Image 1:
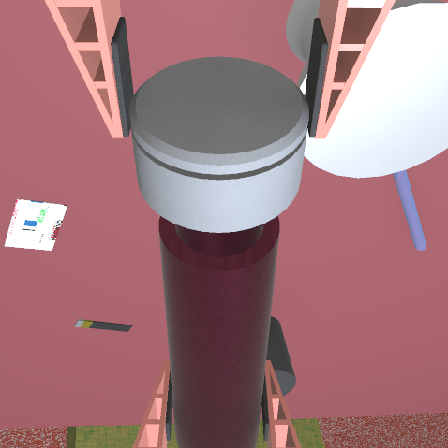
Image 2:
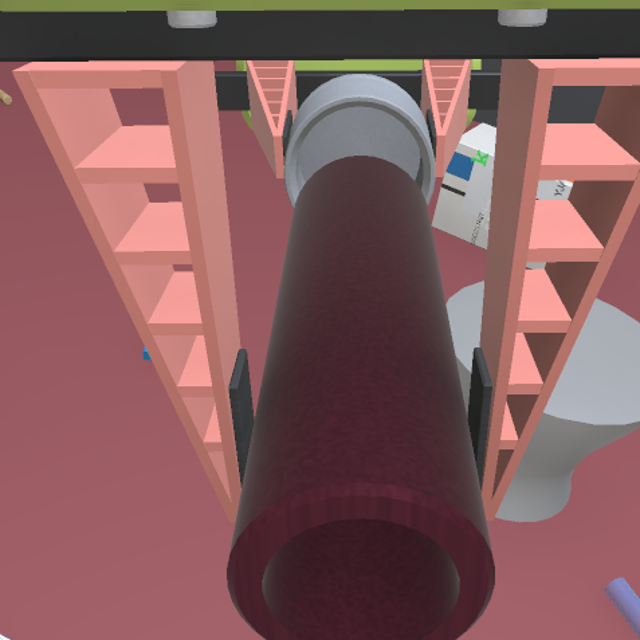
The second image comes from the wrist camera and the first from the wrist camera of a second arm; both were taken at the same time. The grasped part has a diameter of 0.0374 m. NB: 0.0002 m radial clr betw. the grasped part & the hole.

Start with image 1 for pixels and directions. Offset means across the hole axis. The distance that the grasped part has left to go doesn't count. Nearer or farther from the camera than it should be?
farther

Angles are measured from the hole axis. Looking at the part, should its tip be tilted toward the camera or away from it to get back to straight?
toward

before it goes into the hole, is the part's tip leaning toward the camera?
no

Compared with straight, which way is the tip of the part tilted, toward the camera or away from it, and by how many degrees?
Away from the camera, 2°
